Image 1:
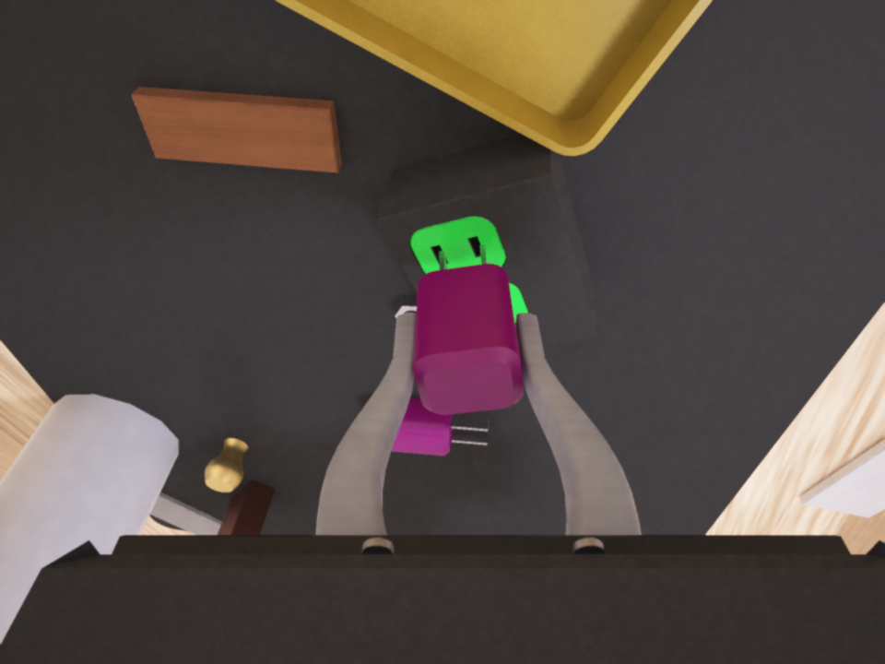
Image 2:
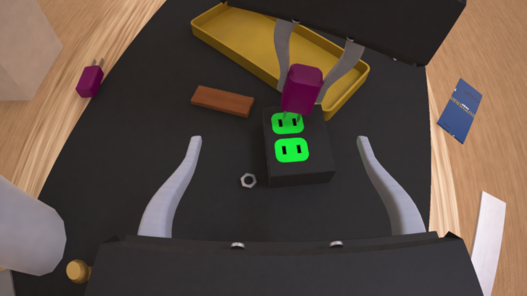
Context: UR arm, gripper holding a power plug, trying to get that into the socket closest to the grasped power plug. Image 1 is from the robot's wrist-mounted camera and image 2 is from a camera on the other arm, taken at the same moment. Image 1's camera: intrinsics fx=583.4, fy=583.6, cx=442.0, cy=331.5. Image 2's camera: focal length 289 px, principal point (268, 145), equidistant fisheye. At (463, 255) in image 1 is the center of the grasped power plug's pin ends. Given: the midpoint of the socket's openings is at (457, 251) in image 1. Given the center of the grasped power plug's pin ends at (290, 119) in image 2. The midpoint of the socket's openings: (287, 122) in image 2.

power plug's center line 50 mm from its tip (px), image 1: (468, 368)
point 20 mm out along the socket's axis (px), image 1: (451, 294)
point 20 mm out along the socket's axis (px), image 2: (289, 109)
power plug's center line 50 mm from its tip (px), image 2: (304, 79)
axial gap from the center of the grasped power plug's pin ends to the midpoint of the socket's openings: 4.0 mm
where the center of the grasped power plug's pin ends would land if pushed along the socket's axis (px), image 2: (290, 121)
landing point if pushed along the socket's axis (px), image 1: (464, 247)

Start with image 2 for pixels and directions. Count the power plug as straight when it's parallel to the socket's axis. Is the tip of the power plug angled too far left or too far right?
Too far left

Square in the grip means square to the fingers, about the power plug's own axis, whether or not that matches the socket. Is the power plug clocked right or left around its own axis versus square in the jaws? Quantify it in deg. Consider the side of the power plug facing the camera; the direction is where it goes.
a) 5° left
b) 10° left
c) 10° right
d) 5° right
c

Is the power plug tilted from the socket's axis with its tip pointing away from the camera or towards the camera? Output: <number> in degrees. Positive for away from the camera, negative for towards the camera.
-5

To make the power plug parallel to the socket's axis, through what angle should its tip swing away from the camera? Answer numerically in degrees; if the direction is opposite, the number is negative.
5

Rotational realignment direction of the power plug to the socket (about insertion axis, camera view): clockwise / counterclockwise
counterclockwise

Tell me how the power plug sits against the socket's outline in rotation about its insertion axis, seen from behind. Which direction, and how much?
Clockwise, 11 degrees

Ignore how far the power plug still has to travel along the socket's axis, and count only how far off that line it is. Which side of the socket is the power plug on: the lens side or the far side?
the far side

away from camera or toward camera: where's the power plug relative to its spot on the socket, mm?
away from camera, 1.4 mm

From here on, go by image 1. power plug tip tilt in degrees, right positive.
-6

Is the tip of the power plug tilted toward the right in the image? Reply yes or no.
no

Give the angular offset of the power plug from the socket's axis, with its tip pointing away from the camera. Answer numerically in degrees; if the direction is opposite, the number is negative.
7
